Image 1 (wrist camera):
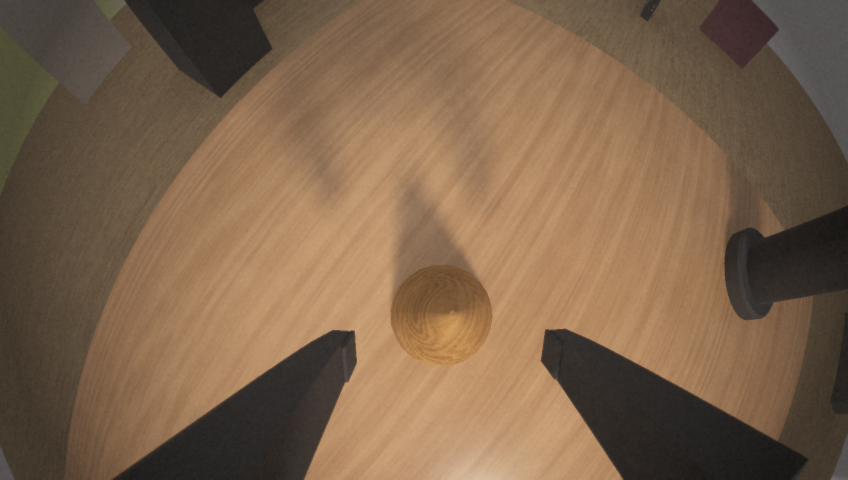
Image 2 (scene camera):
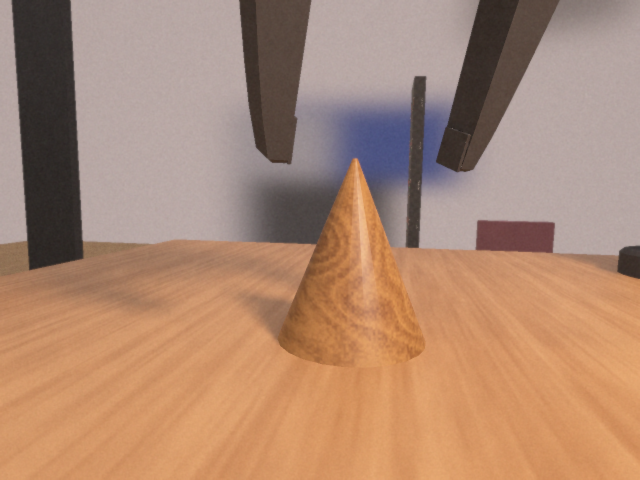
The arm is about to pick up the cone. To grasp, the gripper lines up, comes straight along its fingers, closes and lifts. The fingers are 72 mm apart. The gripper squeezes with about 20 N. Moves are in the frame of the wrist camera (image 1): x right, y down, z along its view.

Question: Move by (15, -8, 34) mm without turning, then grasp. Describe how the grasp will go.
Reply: It's held firmly, and lifts cleanly.

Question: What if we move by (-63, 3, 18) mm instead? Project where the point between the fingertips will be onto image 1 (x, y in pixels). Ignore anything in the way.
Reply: (307, 337)

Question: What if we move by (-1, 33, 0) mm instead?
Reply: (447, 422)

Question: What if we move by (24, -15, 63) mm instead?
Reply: (483, 285)
